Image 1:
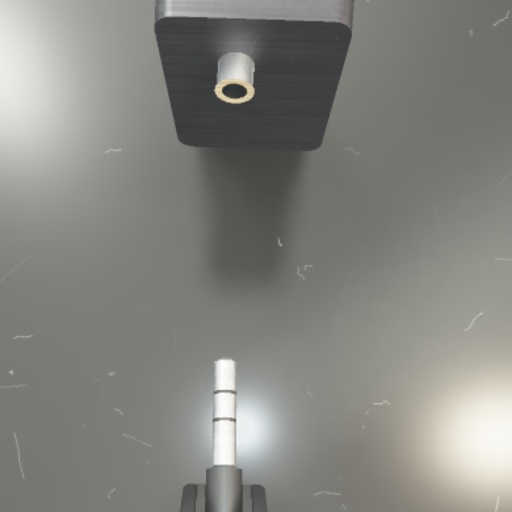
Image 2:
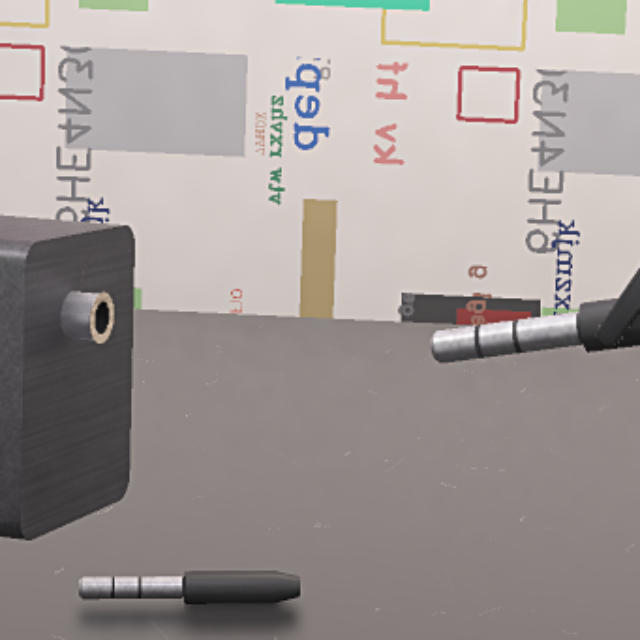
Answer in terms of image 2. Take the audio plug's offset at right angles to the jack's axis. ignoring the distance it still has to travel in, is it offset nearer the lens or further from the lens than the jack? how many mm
further from the lens, 1 mm
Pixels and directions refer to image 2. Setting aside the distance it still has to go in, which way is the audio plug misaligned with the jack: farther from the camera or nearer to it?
Farther
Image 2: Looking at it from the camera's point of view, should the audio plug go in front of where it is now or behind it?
front
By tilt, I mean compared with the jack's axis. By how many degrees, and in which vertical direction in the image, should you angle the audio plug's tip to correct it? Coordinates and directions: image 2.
12° up
